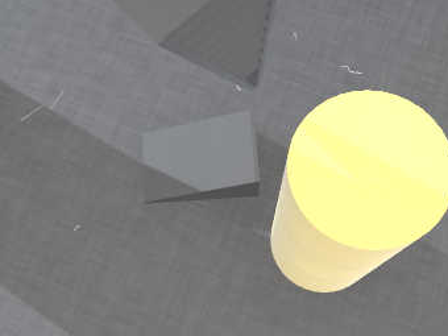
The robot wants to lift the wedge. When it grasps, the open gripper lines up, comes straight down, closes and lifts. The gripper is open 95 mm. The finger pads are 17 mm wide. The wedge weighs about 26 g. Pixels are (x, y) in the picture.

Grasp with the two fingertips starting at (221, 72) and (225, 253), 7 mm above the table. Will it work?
Yes
